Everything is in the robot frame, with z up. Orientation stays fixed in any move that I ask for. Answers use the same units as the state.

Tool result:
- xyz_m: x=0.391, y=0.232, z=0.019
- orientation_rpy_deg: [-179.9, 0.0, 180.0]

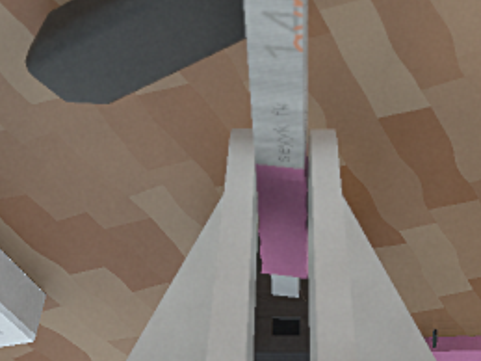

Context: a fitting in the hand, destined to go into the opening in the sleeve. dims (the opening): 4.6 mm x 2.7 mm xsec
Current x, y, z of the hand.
x=0.391, y=0.232, z=0.019
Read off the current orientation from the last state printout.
[-179.9, 0.0, 180.0]
